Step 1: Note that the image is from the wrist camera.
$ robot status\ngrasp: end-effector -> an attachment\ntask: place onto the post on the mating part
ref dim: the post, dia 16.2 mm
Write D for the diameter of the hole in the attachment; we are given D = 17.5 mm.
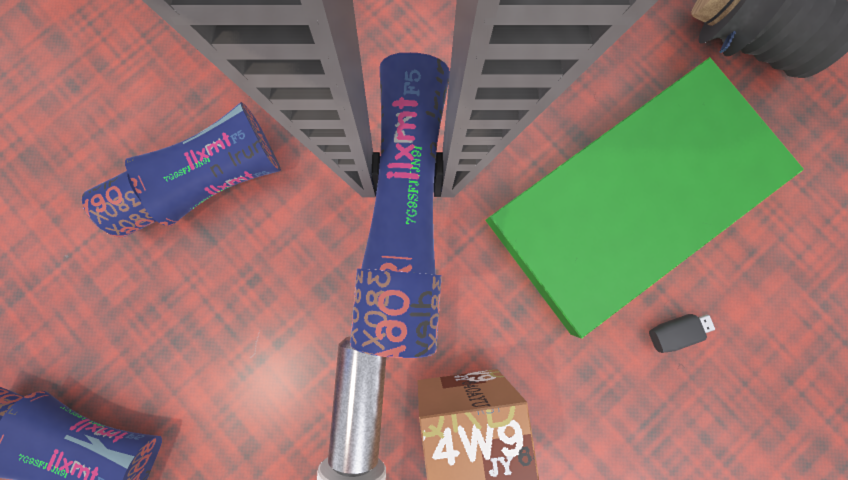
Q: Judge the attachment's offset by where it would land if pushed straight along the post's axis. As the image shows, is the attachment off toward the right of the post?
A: Yes

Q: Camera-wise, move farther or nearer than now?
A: Farther
